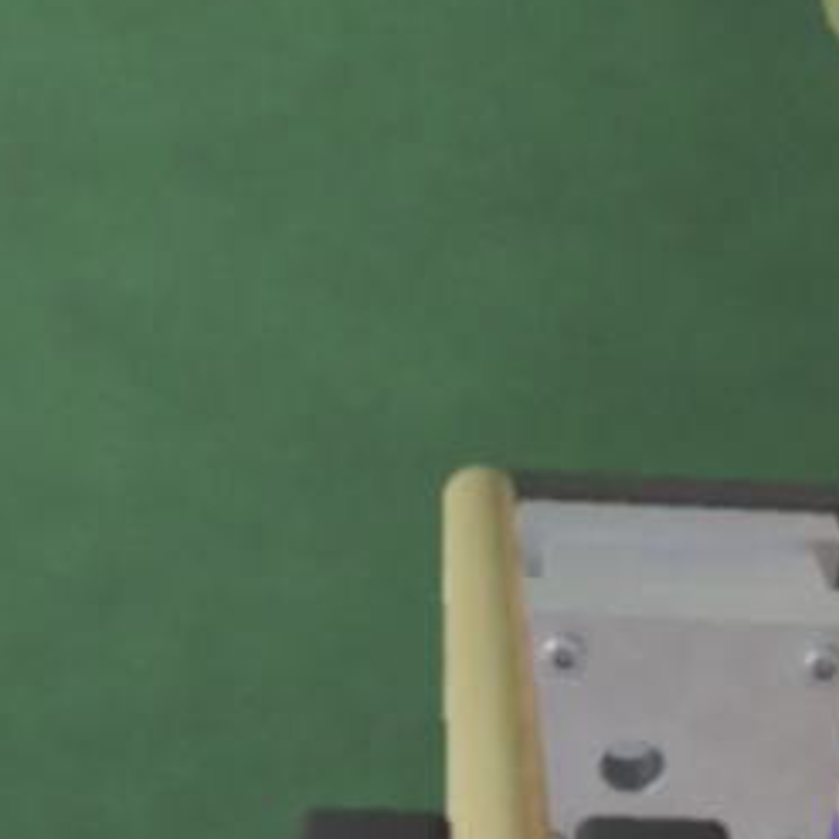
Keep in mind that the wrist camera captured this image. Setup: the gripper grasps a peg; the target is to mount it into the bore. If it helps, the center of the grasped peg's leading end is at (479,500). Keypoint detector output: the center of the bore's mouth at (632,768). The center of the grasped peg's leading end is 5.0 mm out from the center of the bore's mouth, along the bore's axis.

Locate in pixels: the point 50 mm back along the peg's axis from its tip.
(497,788)
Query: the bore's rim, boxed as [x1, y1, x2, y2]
[601, 742, 664, 793]
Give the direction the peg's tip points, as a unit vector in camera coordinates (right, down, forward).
[-0.03, -0.58, 0.81]
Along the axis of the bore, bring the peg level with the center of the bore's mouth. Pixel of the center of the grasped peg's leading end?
(480,480)
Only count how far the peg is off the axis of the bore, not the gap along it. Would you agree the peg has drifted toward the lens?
Yes
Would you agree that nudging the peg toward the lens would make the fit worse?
Yes
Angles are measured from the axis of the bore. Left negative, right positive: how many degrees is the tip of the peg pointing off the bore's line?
-3.0°
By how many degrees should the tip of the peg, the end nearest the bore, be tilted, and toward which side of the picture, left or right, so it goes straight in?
3.0° to the right
